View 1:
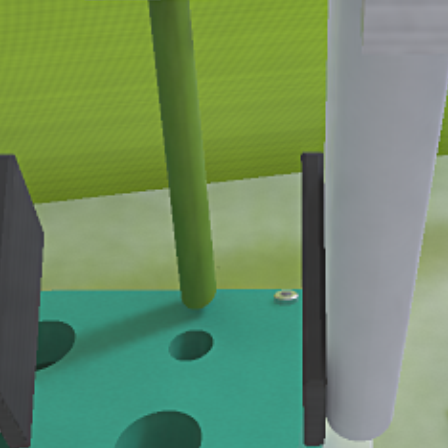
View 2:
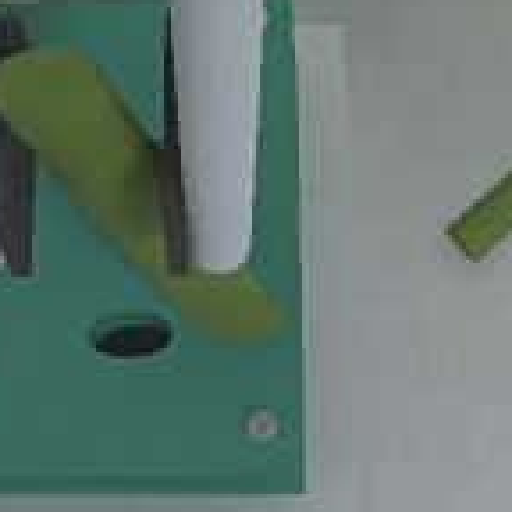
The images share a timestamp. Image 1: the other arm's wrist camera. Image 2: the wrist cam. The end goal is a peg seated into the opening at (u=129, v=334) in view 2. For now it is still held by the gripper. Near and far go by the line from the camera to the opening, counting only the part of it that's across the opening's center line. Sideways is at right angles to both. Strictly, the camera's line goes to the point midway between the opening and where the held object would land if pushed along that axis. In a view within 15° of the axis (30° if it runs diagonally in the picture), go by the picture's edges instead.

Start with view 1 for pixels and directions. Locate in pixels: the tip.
(198, 291)

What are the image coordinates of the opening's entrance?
(191, 345)

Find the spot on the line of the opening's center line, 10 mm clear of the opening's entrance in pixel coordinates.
(186, 285)

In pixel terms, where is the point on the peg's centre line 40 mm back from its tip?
(175, 64)

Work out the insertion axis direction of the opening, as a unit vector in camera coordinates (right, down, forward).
[0.03, 0.91, 0.40]

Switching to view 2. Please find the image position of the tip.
(242, 321)

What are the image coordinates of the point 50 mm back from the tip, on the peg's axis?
(128, 187)

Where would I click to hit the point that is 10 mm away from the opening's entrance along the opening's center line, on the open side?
(118, 313)

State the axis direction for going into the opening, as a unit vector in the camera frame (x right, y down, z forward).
[0.07, 0.37, 0.93]

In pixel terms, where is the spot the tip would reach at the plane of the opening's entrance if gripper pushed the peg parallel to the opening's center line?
(243, 327)

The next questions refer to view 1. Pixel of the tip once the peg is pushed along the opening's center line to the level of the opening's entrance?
(199, 306)

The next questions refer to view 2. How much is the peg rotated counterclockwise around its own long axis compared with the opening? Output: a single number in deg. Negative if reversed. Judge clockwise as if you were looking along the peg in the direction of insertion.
0.4

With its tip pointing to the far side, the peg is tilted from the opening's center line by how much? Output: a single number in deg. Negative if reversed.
-3.8

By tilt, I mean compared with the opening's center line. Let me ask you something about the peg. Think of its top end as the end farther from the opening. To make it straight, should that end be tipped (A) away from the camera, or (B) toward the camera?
B

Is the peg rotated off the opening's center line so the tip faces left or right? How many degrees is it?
Right, 9.2°

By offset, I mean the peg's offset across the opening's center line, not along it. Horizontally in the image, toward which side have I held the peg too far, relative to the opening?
The right.
